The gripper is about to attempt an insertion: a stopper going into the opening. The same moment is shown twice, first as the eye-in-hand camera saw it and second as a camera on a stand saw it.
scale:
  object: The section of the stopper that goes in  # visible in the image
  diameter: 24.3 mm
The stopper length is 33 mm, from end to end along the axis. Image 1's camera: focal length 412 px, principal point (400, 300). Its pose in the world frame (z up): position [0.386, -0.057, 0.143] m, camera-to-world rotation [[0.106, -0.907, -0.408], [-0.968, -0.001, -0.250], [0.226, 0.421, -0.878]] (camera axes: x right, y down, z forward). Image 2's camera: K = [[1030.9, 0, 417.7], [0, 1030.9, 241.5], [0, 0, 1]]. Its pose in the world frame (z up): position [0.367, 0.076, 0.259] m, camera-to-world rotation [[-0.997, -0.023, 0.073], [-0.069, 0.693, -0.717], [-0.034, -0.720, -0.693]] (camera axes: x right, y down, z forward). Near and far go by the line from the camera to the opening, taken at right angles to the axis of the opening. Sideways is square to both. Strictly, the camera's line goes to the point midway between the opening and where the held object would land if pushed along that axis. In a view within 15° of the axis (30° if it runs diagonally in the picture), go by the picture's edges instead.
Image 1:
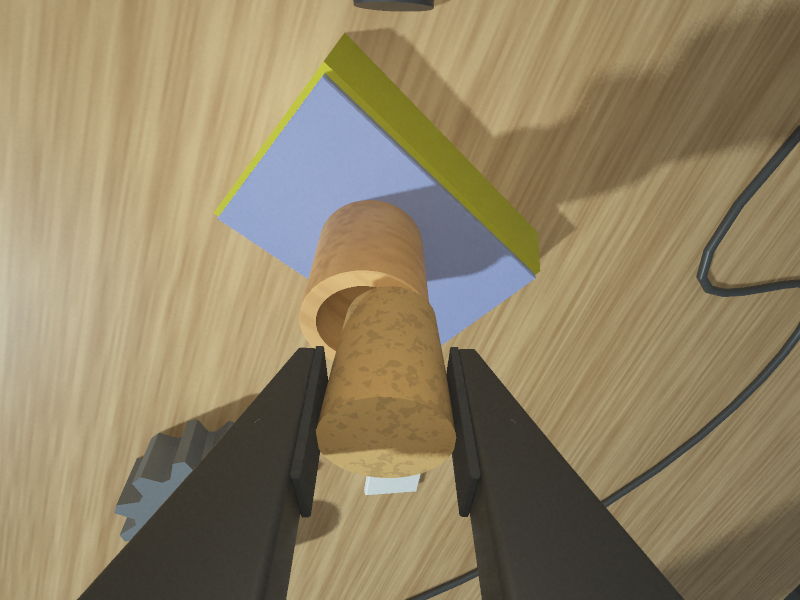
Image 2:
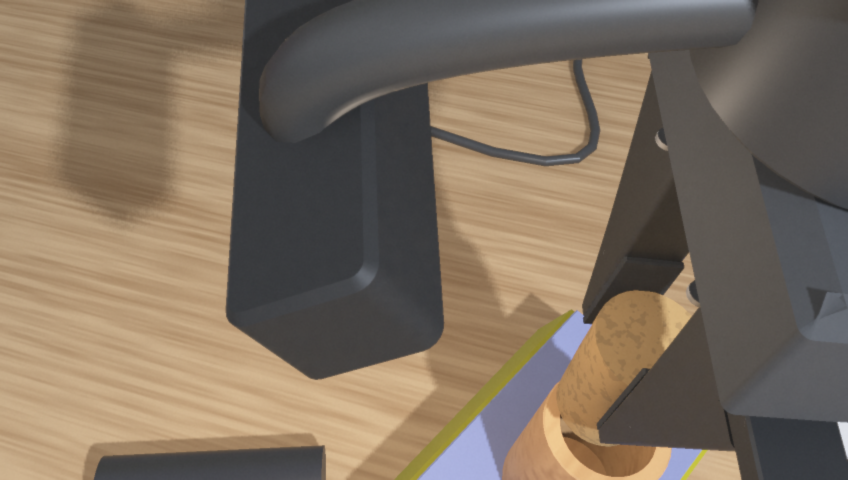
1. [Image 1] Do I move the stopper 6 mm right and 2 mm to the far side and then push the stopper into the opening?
Not yet. That move goes the wrong way. Shift the stopper 6 mm left and 2 mm to the far side. Then push it straight in.
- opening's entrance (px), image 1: (365, 325)
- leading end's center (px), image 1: (391, 322)
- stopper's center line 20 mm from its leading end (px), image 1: (388, 386)
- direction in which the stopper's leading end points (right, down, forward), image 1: [0.01, -0.62, 0.79]
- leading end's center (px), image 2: (600, 403)
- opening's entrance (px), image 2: (608, 428)
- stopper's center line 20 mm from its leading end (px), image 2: (630, 367)
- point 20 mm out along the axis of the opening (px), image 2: (639, 392)
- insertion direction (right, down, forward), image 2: [-0.20, 0.56, 0.81]
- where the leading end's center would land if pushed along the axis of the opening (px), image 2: (599, 404)
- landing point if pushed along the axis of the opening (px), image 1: (391, 321)
